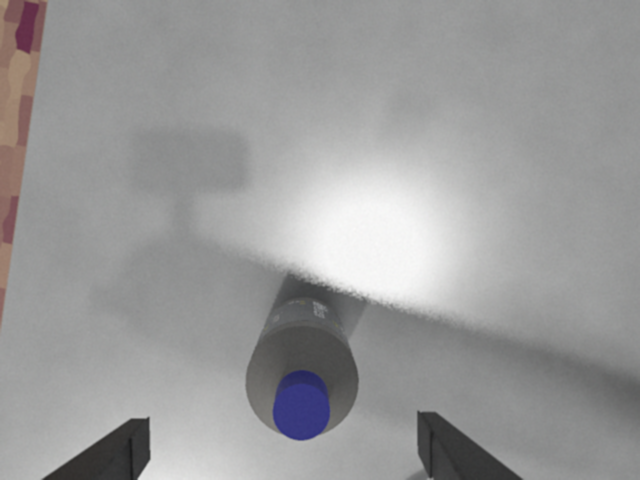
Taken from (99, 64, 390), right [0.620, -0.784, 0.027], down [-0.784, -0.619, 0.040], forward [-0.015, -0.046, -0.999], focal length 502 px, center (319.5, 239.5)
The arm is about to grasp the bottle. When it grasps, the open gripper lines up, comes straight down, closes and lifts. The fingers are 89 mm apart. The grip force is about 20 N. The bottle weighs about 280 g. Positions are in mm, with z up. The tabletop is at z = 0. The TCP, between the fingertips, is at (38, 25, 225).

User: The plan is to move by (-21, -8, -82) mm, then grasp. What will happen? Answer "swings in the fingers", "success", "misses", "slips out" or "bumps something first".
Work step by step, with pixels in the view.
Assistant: Open fingertips: (187, 408) and (366, 404)
Their height above the table: 143 mm
Way in: clear.
The fingers overlap it by 8 mm from their tips.
Width at the pads: 28 mm
Once gripped, the pads press on it head-on.
Weight: about 280 g
Center of mass: (302, 360), 1 mm horizontally from the middle of where it's gripped
The pads can hold that.
Answer: success

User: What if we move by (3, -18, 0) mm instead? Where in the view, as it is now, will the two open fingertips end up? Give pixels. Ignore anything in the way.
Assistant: (200, 463) and (465, 456)
